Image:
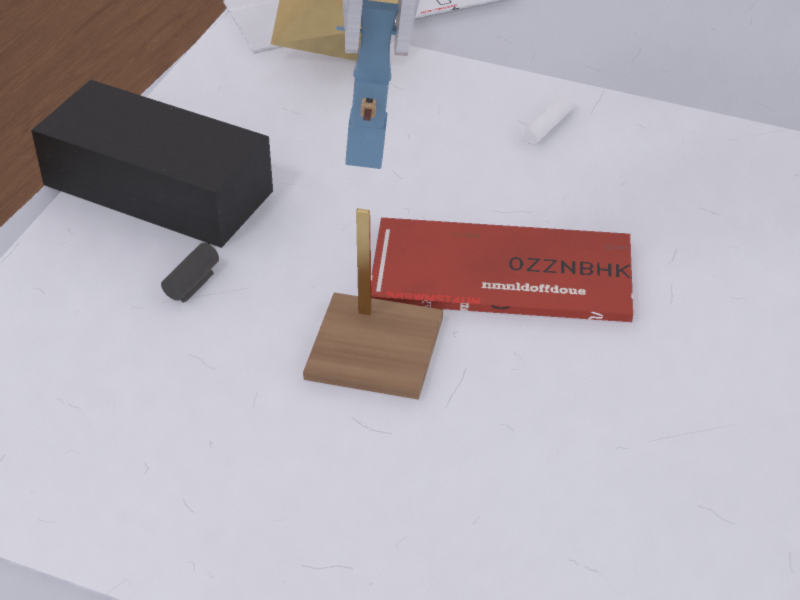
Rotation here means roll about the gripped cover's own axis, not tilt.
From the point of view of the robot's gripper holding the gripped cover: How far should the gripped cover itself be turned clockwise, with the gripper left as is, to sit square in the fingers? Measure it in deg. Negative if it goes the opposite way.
-6

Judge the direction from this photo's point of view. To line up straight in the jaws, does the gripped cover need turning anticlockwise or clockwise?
anticlockwise
